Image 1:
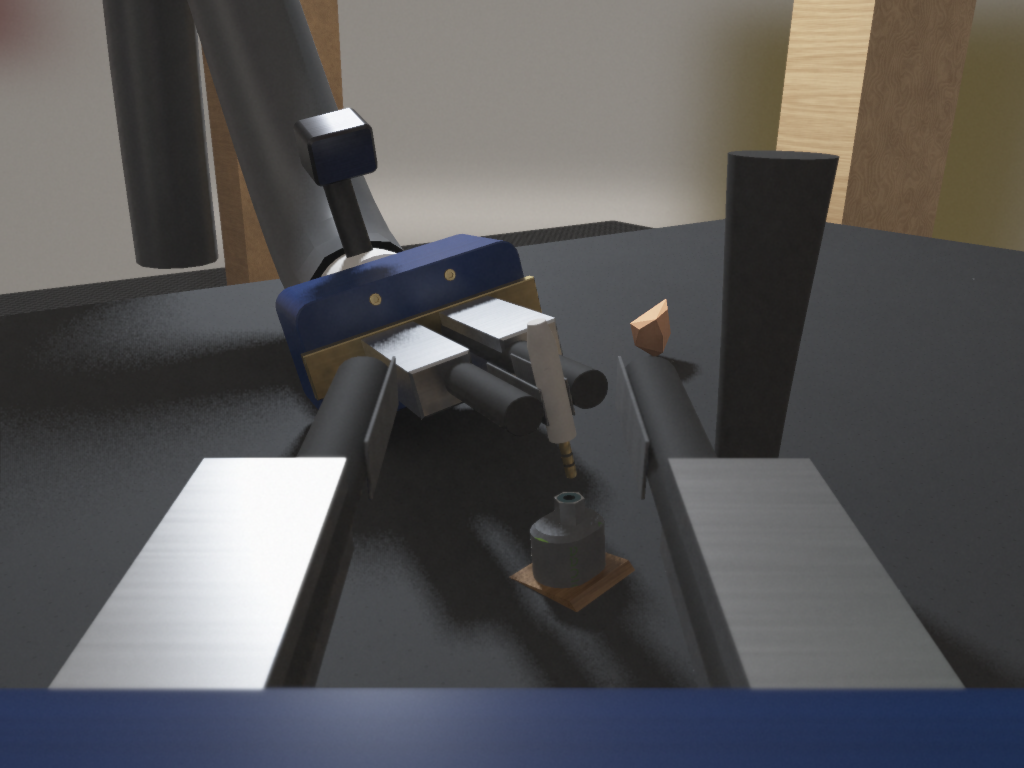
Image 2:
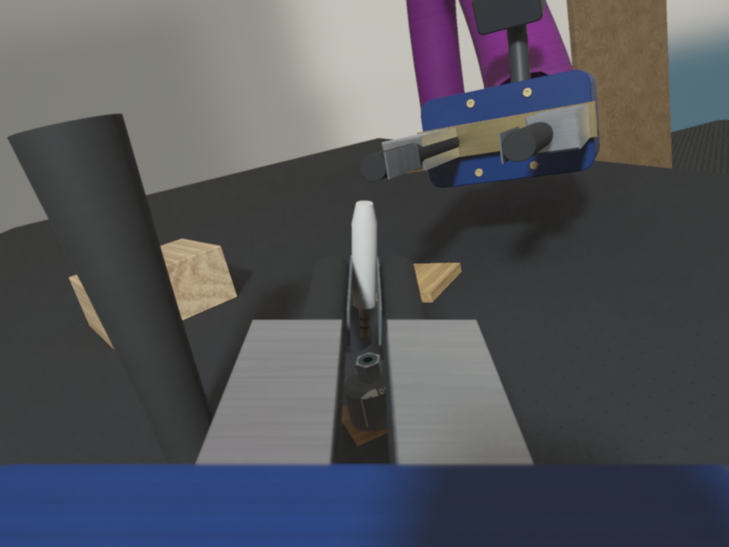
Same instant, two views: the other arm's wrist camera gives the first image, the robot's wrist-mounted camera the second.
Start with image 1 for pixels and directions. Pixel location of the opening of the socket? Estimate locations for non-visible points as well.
(569, 497)
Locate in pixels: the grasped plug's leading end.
(571, 476)
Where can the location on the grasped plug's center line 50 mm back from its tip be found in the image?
(537, 327)
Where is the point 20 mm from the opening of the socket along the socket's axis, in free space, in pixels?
(566, 438)
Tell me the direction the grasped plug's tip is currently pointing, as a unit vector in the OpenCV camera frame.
[0.23, 0.91, 0.34]
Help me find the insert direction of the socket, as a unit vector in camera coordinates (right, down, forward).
[0.07, 0.96, 0.28]
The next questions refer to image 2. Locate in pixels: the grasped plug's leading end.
(364, 336)
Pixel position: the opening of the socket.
(367, 359)
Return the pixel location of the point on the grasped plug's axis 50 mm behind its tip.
(364, 208)
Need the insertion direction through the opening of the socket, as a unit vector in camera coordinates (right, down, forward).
[0.18, 0.90, 0.40]
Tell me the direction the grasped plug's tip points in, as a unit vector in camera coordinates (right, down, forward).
[0.00, 0.91, 0.41]
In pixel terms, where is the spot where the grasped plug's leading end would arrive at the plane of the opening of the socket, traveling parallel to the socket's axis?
(368, 355)
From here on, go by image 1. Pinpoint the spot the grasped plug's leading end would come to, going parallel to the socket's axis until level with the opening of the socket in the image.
(573, 501)
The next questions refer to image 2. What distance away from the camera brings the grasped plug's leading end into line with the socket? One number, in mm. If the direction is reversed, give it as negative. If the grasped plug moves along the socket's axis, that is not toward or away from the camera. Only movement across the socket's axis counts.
-3
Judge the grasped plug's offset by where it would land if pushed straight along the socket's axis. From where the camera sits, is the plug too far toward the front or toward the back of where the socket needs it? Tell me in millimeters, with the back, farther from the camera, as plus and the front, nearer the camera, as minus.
+3 mm
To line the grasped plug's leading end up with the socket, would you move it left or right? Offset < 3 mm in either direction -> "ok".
ok
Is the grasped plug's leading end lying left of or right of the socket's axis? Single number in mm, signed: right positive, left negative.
1
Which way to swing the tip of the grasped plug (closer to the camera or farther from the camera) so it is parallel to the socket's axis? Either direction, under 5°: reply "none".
none
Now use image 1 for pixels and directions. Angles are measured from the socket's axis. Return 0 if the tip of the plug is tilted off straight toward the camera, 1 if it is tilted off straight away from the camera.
1
